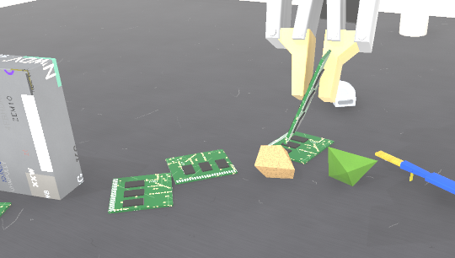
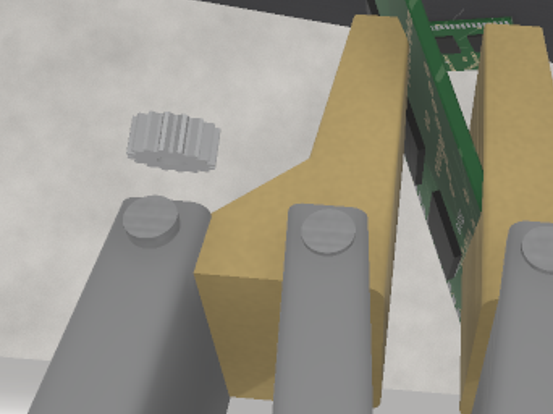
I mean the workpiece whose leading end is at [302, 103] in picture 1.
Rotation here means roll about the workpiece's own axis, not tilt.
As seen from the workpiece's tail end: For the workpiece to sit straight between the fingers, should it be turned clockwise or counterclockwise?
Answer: clockwise
